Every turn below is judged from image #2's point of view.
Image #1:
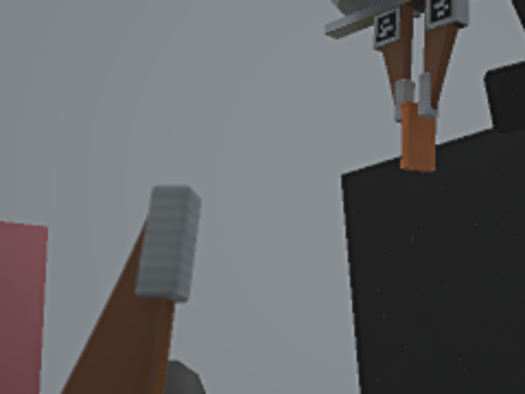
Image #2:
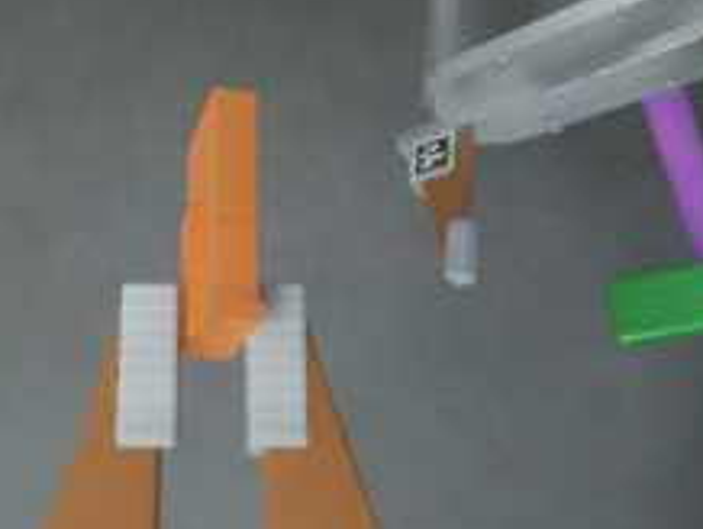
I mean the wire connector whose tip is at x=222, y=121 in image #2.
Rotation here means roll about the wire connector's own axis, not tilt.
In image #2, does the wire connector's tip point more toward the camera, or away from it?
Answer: away

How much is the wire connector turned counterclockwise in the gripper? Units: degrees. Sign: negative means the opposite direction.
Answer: -13

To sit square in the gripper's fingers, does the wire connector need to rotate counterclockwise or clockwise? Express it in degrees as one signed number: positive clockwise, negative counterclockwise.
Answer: -13
